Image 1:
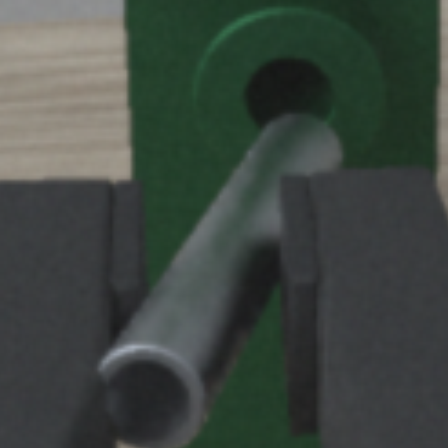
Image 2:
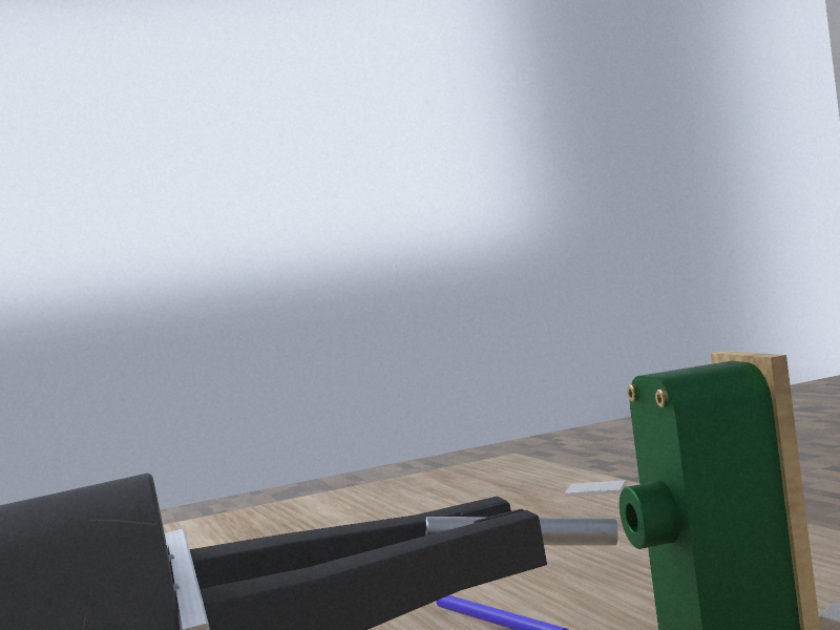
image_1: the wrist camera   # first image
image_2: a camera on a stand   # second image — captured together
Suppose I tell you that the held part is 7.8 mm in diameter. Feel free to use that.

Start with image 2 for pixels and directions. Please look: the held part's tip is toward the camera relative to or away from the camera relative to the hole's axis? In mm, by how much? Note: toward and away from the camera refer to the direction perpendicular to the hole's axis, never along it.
0 mm
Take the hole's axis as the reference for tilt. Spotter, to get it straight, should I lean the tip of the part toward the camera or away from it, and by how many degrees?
Away from the camera, 8°
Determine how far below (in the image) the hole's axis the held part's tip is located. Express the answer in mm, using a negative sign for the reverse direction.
3
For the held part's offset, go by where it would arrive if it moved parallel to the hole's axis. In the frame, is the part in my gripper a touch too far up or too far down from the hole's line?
down
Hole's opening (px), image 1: [289, 99]
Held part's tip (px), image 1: [299, 155]
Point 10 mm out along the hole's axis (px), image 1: [288, 147]
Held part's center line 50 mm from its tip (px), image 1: [163, 375]
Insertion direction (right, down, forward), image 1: [0.02, -0.38, 0.93]
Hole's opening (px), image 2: [631, 518]
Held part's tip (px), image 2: [615, 531]
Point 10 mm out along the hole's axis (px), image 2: [599, 524]
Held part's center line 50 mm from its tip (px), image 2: [441, 530]
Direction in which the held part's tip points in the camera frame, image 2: [1.00, 0.02, 0.04]
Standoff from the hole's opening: 6 mm
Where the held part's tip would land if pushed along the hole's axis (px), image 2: [634, 528]
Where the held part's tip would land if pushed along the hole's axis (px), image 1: [299, 126]
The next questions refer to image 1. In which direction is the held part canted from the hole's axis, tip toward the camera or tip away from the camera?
Away
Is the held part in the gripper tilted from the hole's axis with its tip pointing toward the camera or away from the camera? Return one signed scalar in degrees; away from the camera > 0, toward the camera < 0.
9
